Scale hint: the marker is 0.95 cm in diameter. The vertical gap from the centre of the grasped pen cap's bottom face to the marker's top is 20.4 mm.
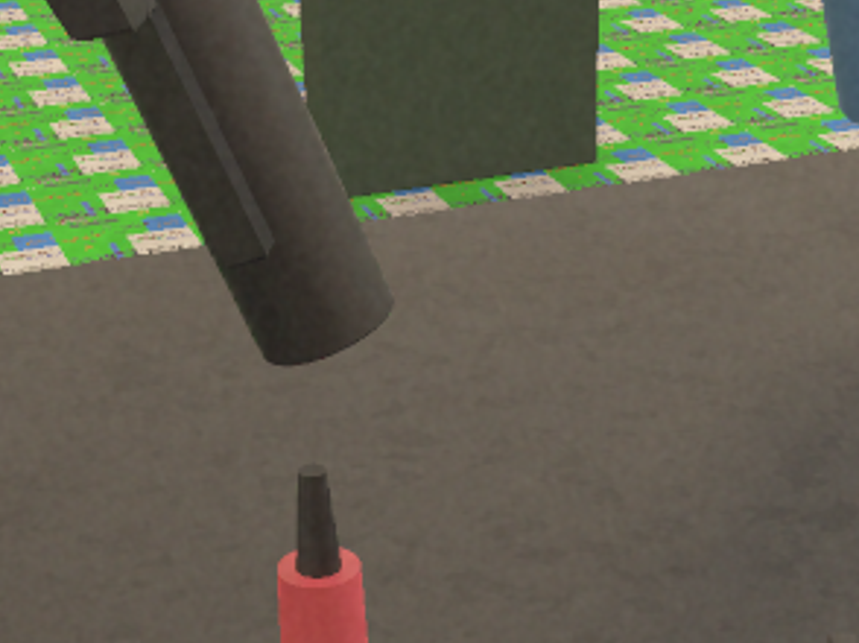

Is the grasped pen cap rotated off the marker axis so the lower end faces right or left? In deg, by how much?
20.9 degrees right

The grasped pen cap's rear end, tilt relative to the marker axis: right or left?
Left

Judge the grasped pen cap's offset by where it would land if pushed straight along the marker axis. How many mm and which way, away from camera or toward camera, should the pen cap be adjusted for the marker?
12.7 mm away from the camera.

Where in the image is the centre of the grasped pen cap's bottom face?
(329, 328)

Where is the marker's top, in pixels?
(311, 470)

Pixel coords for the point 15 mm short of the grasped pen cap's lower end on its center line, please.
(255, 176)

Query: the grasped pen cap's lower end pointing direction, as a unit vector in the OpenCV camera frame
[0.36, 0.77, 0.53]

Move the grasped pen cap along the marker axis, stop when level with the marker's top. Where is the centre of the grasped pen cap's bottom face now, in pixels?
(342, 530)
